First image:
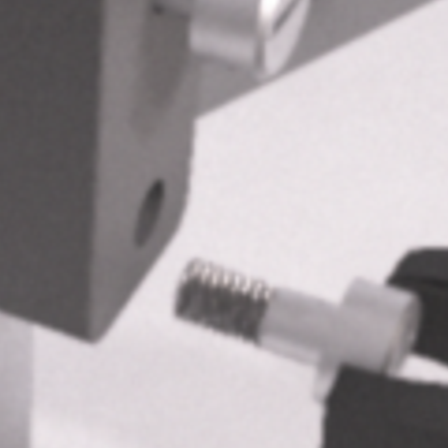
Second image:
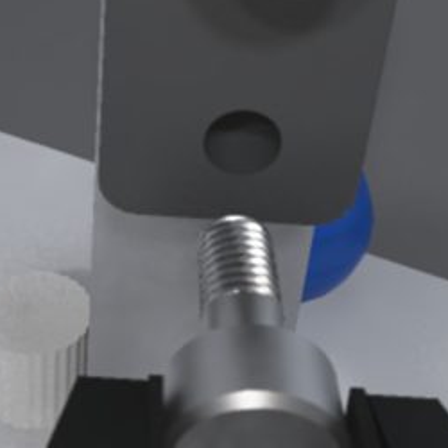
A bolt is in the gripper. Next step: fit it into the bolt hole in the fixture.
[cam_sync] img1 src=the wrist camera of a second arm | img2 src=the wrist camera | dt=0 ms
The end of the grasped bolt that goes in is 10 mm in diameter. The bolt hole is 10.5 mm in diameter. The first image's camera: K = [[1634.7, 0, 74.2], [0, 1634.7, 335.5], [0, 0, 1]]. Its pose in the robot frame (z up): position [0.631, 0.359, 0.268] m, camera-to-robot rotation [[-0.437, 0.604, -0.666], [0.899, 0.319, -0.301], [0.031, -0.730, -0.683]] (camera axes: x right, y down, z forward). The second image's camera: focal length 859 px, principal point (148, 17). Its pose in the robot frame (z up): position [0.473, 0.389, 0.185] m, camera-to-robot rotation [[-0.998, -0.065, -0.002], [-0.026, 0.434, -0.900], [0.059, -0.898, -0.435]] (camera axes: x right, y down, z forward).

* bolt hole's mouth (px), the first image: (149, 213)
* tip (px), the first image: (184, 288)
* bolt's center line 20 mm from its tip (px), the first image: (312, 331)
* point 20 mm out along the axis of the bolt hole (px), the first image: (280, 255)
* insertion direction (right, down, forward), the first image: [-0.90, -0.32, 0.30]
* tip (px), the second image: (235, 242)
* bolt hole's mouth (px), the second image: (242, 143)
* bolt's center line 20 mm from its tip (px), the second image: (246, 362)
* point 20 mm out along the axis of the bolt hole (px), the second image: (255, 243)
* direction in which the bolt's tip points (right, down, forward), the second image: [0.03, -0.43, 0.90]
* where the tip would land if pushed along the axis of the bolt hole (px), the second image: (232, 211)
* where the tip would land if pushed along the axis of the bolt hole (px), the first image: (144, 274)
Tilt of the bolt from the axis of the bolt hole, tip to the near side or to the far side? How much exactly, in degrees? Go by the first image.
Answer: far side, 0.1°
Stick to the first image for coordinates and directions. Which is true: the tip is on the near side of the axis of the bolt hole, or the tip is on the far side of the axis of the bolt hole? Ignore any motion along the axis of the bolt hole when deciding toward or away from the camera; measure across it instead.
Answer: far side
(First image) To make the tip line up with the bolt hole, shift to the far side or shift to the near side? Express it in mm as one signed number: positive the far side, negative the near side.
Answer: -7
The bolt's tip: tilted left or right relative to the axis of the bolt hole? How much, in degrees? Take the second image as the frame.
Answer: right, 0.1°
